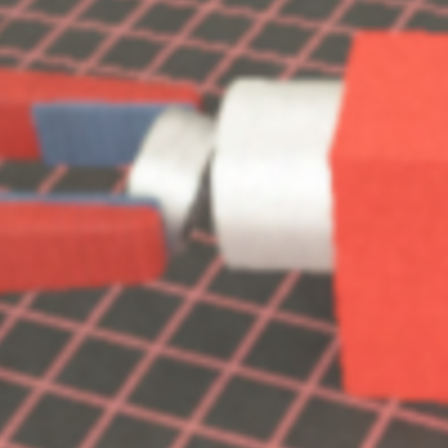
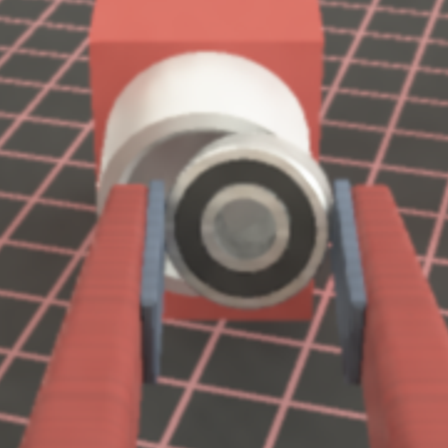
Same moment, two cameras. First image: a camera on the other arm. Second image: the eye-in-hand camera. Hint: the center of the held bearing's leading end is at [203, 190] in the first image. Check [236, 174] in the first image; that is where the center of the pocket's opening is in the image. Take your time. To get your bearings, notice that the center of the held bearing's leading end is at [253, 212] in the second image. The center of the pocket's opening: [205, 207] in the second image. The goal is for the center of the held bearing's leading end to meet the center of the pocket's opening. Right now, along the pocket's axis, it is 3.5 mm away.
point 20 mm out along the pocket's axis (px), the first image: [104, 171]
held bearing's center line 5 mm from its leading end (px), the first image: [171, 177]
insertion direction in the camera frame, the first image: [1.00, 0.06, -0.05]
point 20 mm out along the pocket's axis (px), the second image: [203, 302]
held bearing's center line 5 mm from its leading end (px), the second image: [248, 221]
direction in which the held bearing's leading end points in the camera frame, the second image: [0.15, -0.24, 0.96]
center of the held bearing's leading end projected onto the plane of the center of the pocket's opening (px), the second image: [252, 196]
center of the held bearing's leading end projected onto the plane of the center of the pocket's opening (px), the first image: [227, 190]
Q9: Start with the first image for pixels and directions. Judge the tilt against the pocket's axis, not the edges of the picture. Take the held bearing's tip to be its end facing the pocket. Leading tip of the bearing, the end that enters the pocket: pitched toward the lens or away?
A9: Away
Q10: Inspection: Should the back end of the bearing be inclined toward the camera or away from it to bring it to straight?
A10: The back end should be inclined 6° away from the camera.
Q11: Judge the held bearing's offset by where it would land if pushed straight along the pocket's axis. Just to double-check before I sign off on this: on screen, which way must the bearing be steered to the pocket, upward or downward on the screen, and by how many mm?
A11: Upward, 2.4 mm
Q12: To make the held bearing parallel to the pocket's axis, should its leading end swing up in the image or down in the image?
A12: up
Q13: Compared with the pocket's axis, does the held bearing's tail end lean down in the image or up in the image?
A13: up
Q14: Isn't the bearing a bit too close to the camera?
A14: Yes
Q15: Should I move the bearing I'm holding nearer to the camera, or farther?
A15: I should move it farther.
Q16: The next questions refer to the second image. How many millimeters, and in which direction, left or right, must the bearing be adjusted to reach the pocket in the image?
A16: 5.8 mm, left
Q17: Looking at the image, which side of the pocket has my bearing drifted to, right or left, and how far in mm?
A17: Right, 5.8 mm
